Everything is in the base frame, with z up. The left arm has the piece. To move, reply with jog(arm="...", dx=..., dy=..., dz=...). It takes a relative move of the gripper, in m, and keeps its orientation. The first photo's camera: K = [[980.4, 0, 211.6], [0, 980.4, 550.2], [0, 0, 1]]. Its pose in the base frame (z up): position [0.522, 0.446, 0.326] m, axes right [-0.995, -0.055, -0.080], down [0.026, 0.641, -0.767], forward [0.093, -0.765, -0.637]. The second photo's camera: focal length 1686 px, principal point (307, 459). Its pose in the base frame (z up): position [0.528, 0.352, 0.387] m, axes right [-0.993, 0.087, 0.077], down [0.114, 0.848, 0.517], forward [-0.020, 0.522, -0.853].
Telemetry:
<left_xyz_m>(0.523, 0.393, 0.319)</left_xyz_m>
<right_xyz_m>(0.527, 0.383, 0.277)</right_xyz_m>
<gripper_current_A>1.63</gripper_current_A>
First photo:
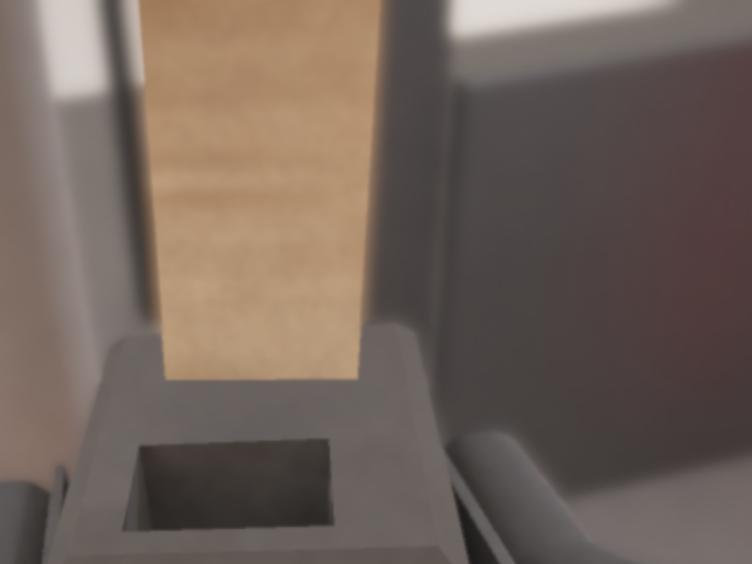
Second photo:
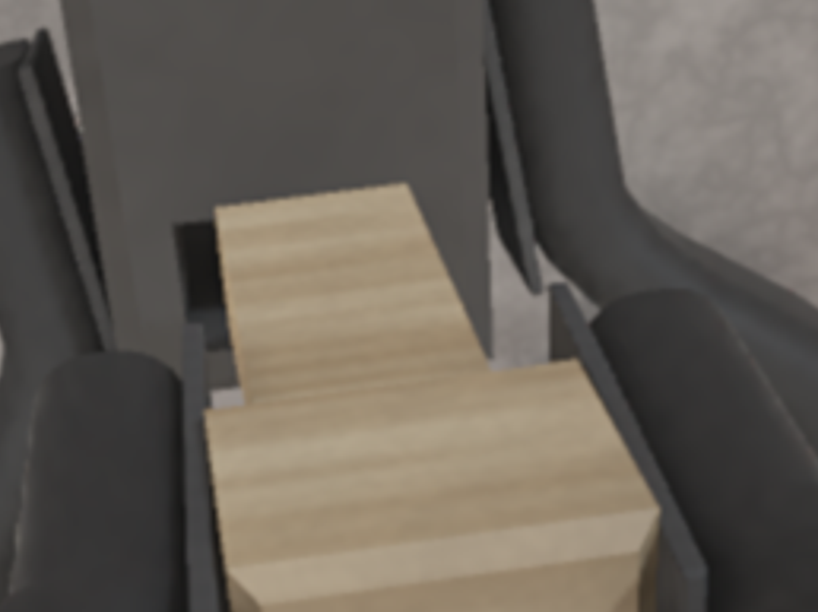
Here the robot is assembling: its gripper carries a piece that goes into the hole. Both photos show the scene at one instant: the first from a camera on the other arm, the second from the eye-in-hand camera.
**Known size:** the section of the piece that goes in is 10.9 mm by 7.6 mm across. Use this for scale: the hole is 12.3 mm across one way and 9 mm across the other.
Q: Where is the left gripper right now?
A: (0.523, 0.393, 0.319)
